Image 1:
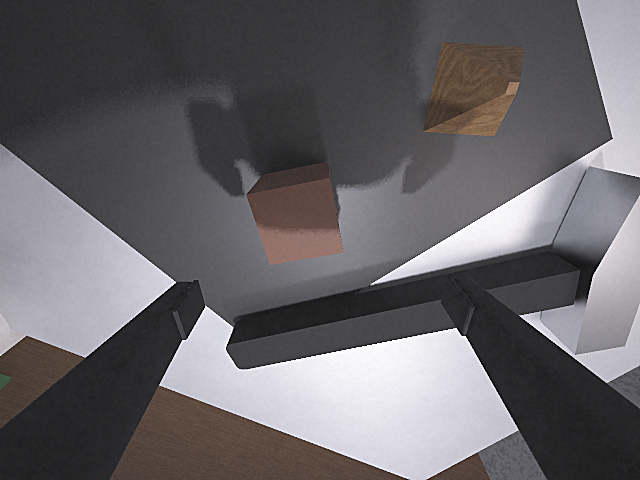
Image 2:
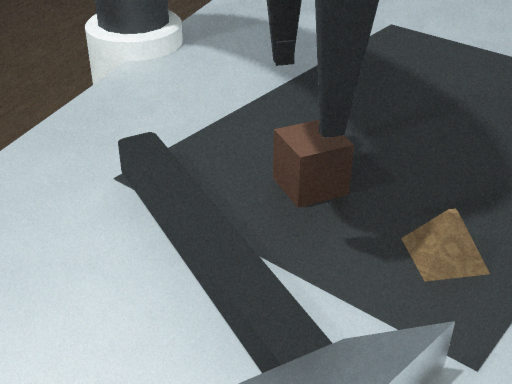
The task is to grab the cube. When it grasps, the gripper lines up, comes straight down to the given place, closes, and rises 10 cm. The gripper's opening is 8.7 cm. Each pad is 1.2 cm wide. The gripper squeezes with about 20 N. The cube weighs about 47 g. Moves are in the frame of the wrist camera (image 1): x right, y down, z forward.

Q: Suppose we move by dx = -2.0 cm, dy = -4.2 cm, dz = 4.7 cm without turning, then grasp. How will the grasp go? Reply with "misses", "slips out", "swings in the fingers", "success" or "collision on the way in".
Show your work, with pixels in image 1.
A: Open fingertips: (203, 197) and (364, 194)
Their height above the table: 1.2 cm
Way in: clear.
The fingers overlap it by 2.5 cm from their tips.
Width at the pads: 3.9 cm
Once gripped, the pads press on it about 10° from head-on.
Weight: about 47 g
Center of mass: (300, 210), 0.6 cm horizontally from the middle of where it's gripped
The pads can hold that.
Answer: success

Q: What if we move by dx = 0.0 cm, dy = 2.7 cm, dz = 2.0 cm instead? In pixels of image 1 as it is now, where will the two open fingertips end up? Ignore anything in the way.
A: (223, 345) and (421, 342)
